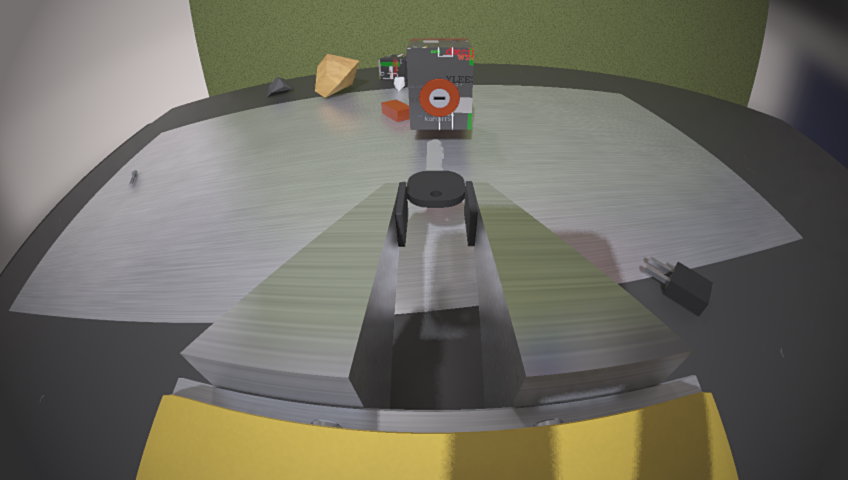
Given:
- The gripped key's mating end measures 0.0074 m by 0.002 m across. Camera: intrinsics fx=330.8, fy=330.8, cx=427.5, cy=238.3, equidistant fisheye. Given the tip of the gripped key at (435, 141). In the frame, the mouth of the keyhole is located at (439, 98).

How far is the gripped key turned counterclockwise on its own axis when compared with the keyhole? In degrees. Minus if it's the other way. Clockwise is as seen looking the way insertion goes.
0
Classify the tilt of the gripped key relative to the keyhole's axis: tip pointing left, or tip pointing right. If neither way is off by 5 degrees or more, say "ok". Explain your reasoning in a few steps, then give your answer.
Tip at (435, 141)
50 mm back along its center line: (436, 202)
If it were straight, that would be at (436, 202)
The difference has a component of 0.0 px right
At about 3.0 px/mm, that's 0.0 / 3.0 = 0.0 mm
Its tail end leans asin(0.0 / 50) = 0° that way
=> ok
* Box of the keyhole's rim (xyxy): [433, 96, 445, 100]
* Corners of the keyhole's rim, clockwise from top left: (433, 96), (445, 96), (445, 100), (433, 100)
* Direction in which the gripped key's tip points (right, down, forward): [0.01, -0.65, 0.76]
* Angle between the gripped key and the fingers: 0 degrees
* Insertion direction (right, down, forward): [0.01, -0.65, 0.76]
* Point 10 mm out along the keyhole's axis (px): (439, 102)
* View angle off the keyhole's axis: 16 degrees
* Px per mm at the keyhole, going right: 1.5
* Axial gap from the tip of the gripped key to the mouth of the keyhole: 76.1 mm
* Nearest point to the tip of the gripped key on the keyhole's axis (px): (442, 144)
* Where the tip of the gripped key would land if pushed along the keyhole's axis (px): (434, 96)
